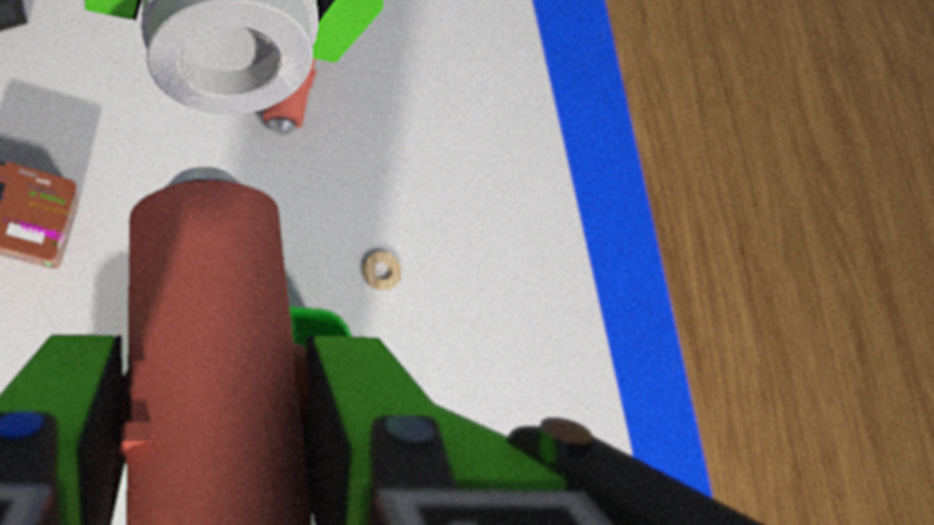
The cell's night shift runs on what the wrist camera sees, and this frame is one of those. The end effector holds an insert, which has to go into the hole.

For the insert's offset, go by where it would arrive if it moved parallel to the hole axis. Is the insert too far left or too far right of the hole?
left
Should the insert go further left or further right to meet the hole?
right
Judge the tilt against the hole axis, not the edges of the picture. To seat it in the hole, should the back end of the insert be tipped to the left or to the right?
left
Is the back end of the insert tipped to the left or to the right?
right
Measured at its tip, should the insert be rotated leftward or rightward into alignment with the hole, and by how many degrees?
Rightward, 3°
